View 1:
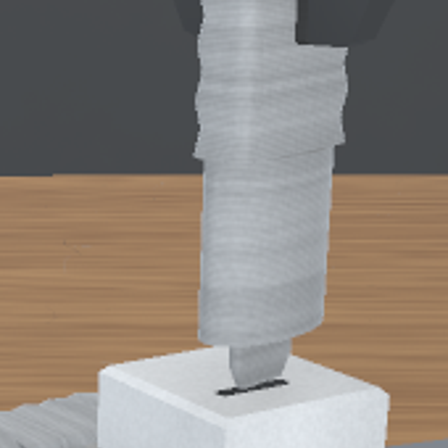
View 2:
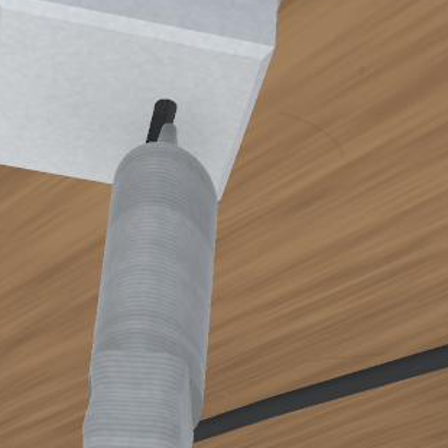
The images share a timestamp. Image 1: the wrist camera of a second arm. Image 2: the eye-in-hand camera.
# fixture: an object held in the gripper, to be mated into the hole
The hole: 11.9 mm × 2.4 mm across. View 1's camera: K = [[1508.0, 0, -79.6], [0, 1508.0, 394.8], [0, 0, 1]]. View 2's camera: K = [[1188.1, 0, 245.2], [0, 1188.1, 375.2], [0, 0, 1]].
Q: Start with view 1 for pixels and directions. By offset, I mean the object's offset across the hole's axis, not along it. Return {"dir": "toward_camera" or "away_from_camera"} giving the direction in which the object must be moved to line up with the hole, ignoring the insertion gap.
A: {"dir": "away_from_camera"}
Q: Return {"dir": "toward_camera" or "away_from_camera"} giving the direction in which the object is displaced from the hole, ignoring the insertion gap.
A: {"dir": "toward_camera"}
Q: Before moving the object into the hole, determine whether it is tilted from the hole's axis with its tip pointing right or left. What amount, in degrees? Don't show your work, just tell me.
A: right, 1°
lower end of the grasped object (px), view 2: (171, 147)
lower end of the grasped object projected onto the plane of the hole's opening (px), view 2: (172, 137)
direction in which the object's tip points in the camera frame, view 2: [0.05, -0.90, 0.44]
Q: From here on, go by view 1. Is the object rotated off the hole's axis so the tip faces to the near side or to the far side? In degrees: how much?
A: far side, 1°
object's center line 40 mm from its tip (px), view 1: (273, 74)
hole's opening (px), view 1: (252, 387)
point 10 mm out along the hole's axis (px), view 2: (150, 208)
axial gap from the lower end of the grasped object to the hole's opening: 1.4 mm
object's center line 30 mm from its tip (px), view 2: (146, 394)
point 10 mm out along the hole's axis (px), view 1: (256, 315)
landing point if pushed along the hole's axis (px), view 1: (258, 390)
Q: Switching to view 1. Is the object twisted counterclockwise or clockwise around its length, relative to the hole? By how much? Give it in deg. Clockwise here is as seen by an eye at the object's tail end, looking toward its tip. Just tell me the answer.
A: counterclockwise, 12°
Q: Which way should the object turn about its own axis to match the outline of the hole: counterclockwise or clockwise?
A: clockwise
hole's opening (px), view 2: (159, 133)
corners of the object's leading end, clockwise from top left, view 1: (234, 386), (273, 372), (283, 375), (243, 389)
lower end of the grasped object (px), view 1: (259, 381)
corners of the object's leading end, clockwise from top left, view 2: (162, 123), (176, 124), (179, 170), (166, 169)
